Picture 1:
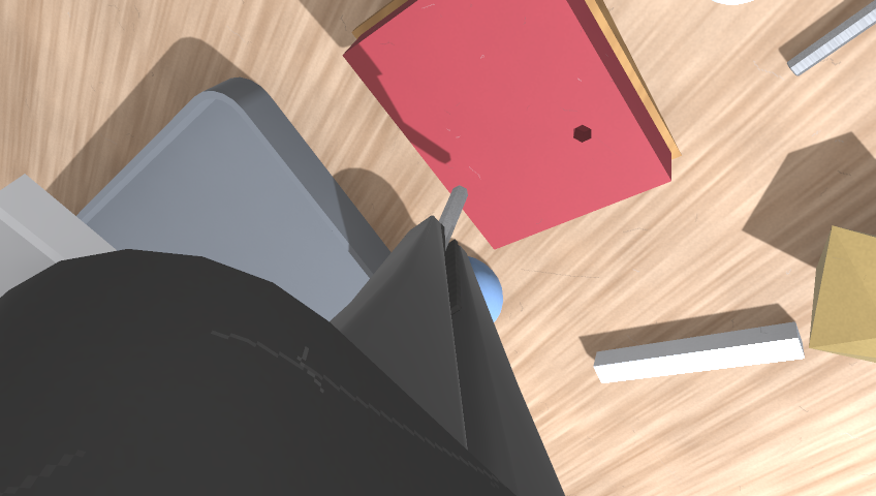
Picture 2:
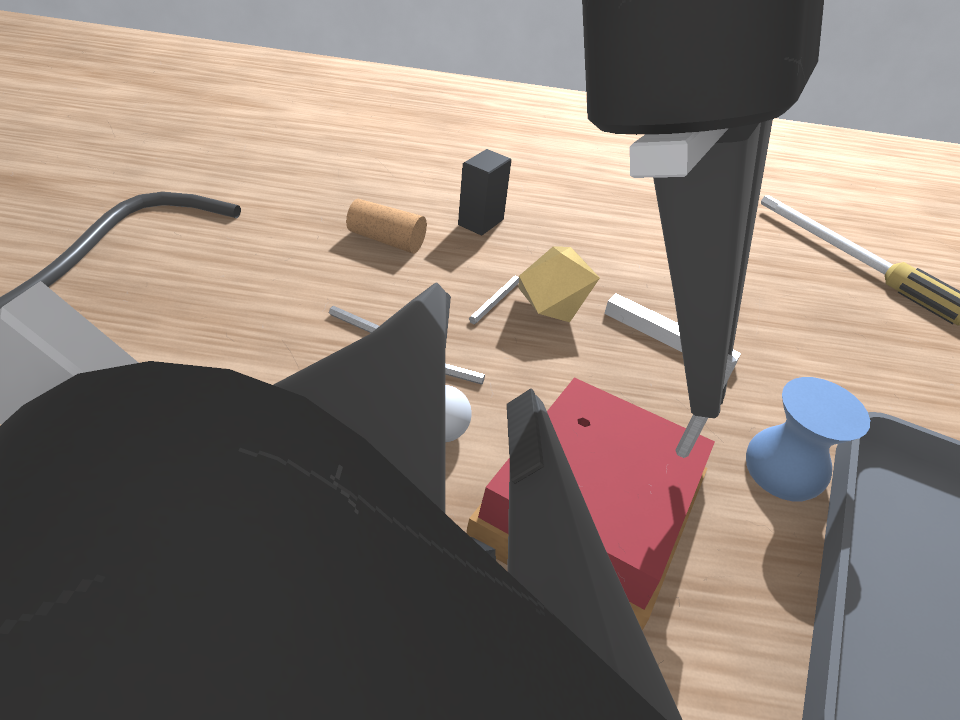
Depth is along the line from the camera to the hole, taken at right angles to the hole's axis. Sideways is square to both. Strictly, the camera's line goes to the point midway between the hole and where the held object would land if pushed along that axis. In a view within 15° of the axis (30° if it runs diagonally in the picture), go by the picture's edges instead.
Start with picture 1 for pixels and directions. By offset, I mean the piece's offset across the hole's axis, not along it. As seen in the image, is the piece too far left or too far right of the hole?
Too far left

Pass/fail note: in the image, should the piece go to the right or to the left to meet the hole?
To the right

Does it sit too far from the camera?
Yes.

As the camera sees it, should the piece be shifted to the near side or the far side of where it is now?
the near side
